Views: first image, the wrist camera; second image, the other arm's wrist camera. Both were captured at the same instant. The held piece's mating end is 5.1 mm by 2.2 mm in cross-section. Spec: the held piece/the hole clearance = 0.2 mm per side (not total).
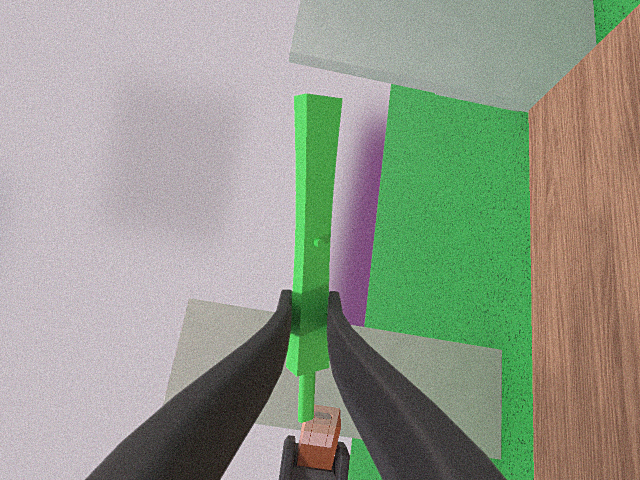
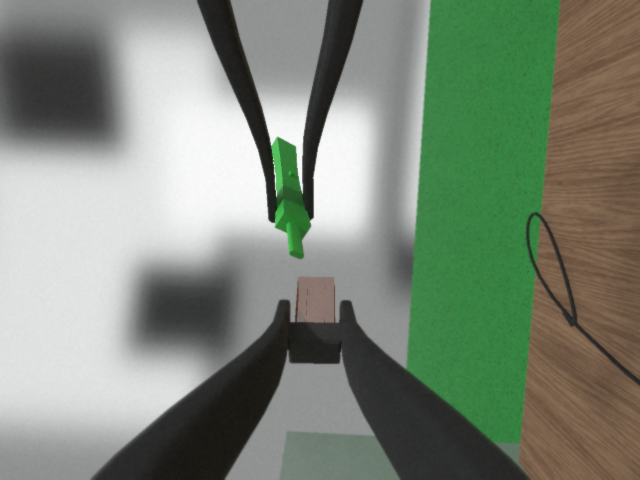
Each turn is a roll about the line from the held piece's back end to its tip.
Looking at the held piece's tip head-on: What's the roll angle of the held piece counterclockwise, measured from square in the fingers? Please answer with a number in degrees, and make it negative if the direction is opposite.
-32
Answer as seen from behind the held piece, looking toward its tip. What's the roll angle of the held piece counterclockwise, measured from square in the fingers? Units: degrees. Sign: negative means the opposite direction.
32
